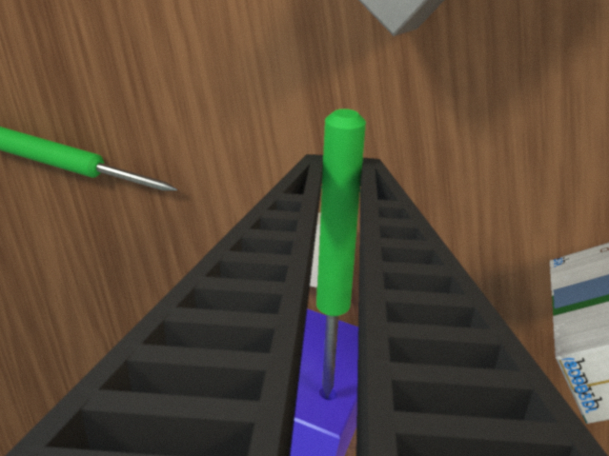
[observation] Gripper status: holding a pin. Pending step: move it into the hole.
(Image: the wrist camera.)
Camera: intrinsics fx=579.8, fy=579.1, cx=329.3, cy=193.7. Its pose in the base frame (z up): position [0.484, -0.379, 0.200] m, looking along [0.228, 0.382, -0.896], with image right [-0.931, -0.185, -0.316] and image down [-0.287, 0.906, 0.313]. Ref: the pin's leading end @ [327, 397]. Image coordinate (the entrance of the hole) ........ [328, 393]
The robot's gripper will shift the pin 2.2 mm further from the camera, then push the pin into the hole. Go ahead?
No. Tilt the pin's tail end 7° to the right and 8° further from the camera, pivoting on its leading end. Then make that move, and push it straight in.

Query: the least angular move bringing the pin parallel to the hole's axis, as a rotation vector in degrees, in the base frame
[9, 0, -5]

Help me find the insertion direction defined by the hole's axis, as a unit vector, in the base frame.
[0.00, 1.00, 0.00]

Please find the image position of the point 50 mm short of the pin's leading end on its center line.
[335, 277]

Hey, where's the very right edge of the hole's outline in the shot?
[337, 395]

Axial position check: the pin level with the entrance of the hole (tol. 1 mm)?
yes

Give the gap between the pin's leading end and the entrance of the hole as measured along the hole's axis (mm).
0.2 mm

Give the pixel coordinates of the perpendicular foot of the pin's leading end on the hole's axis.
[328, 393]

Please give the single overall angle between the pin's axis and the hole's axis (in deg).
10°
